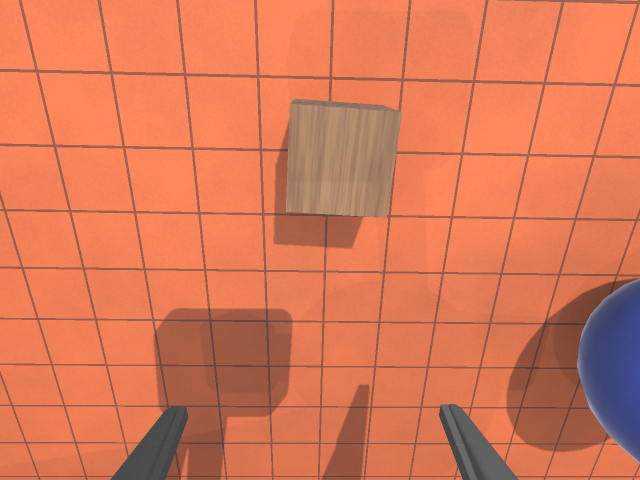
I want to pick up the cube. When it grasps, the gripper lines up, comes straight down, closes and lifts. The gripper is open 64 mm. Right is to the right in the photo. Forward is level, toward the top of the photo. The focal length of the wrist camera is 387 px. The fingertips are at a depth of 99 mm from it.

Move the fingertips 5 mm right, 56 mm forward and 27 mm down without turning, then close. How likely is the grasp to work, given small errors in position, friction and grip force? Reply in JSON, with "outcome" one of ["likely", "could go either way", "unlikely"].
{"outcome": "could go either way"}
